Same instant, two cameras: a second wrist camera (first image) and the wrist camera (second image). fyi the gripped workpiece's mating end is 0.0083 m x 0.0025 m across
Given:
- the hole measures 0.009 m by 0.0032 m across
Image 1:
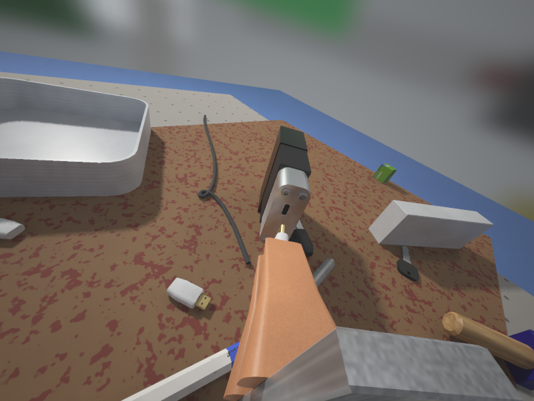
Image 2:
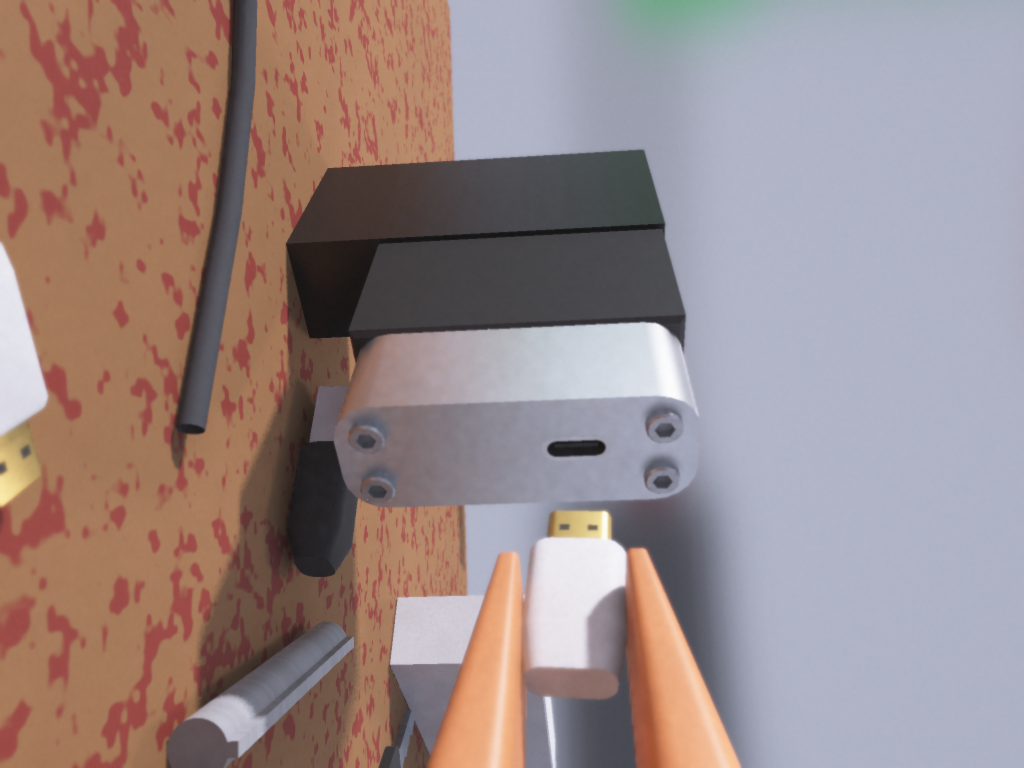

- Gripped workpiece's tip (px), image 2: [579, 516]
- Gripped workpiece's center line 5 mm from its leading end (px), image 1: [280, 236]
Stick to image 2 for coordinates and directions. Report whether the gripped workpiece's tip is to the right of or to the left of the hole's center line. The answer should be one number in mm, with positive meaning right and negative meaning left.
0
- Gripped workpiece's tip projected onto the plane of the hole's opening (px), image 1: [281, 208]
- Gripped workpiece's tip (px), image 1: [281, 228]
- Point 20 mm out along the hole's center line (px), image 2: [581, 545]
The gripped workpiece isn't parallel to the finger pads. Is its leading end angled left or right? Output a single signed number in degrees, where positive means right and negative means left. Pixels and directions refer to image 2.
4
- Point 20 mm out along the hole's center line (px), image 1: [286, 233]
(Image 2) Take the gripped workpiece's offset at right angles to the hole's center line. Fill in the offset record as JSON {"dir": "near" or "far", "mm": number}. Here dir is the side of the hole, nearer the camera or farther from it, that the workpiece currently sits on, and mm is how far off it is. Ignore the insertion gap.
{"dir": "near", "mm": 3}
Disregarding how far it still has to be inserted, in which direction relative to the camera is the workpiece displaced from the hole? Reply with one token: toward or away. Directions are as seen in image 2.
toward
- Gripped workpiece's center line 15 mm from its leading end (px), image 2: [575, 604]
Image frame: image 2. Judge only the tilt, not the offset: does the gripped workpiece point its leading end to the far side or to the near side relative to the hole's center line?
Far side
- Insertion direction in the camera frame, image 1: [0.07, -0.61, 0.79]
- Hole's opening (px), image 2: [576, 448]
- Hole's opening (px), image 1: [285, 209]
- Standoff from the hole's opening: 17 mm
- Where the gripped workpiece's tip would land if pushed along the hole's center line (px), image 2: [575, 434]
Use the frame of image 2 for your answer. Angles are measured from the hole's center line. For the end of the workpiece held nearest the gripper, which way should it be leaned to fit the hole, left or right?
right
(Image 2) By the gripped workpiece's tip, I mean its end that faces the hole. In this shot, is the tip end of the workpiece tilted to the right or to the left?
It's tilted to the right.
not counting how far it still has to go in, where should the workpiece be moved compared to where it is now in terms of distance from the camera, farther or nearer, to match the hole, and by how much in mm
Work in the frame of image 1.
farther, 1 mm
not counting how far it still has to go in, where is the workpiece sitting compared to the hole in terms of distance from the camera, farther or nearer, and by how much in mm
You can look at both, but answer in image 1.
nearer, 1 mm
